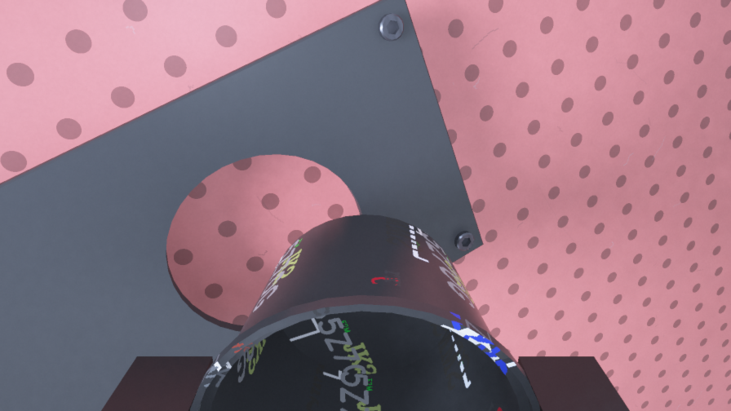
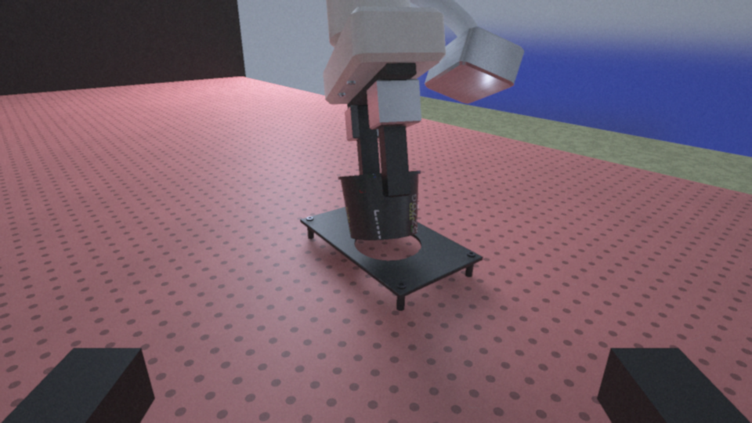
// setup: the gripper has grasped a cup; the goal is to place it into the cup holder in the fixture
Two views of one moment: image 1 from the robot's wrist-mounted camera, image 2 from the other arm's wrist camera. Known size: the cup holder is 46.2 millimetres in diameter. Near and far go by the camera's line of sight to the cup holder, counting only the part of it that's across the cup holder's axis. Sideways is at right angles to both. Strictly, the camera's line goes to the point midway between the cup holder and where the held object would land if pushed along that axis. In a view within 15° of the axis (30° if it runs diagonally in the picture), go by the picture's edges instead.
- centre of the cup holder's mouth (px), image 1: (272, 249)
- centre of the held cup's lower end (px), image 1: (365, 300)
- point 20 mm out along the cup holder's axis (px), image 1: (290, 294)
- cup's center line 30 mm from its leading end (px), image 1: (365, 406)
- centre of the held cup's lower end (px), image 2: (383, 234)
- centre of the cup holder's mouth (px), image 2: (387, 242)
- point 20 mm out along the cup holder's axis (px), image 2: (388, 216)
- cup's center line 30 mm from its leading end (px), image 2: (380, 187)
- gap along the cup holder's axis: 16.2 mm
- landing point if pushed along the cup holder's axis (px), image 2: (383, 256)
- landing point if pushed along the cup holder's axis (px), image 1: (343, 266)
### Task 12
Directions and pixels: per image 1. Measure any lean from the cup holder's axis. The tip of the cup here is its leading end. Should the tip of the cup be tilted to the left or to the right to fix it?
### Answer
The tip should be tilted to the left.
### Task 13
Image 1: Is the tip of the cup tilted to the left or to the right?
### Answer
The tip is tilted to the right.
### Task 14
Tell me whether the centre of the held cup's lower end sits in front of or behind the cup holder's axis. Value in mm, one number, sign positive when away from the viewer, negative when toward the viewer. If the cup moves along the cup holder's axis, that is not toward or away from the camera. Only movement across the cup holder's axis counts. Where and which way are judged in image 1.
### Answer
13.5
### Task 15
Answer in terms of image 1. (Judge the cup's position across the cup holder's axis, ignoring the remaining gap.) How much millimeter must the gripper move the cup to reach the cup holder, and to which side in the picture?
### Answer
13.3 mm to the left
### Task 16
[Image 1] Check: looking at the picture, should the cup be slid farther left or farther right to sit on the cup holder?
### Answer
Farther left
